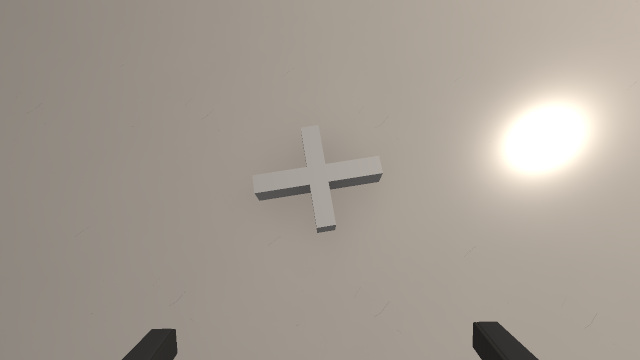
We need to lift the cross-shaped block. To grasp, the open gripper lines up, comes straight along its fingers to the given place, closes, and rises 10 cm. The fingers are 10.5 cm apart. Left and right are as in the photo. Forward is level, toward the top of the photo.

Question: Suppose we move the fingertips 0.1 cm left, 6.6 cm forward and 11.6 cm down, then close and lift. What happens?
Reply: The fingers miss it, and close on air.

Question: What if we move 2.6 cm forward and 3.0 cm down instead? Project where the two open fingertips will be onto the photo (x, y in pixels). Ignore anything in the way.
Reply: (208, 269) and (439, 264)
